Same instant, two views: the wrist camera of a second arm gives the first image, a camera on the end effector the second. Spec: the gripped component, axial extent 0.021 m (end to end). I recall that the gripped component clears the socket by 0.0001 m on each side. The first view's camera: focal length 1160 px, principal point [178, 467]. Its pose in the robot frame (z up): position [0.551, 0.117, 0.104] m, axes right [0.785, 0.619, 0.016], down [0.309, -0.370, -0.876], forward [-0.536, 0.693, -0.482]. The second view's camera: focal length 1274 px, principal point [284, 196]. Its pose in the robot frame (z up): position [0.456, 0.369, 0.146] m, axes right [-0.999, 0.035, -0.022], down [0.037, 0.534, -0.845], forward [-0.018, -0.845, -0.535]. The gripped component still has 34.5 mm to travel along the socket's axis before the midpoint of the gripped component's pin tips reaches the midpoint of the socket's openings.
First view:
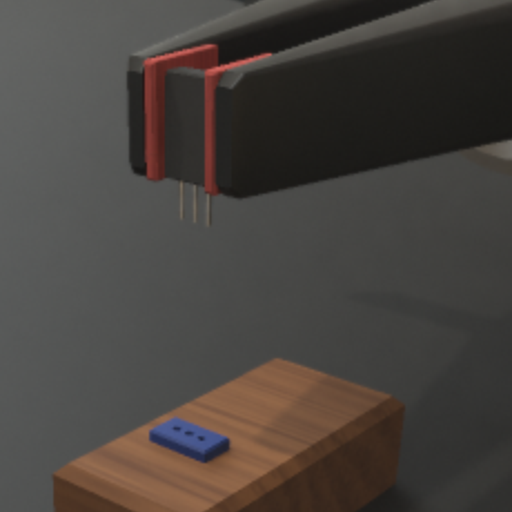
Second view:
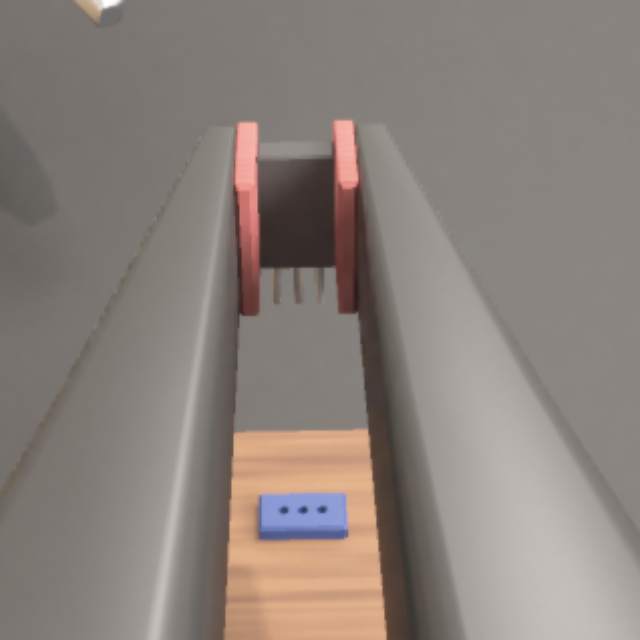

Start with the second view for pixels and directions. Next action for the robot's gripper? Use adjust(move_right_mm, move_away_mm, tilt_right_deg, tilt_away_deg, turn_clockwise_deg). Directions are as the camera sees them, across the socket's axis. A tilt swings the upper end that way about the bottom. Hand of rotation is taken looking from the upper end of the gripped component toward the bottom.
adjust(0.0, 0.0, 0, 0, 0)
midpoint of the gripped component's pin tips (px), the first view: [194, 221]
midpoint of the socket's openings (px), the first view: [189, 433]
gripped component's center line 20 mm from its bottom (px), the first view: [197, 78]
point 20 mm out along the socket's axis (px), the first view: [192, 315]
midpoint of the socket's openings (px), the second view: [302, 509]
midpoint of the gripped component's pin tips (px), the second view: [298, 301]
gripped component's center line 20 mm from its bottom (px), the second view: [295, 156]
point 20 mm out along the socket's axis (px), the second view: [300, 394]
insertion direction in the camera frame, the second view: [0.02, 0.84, 0.53]
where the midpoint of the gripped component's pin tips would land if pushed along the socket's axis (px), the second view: [302, 509]
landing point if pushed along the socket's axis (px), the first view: [189, 433]
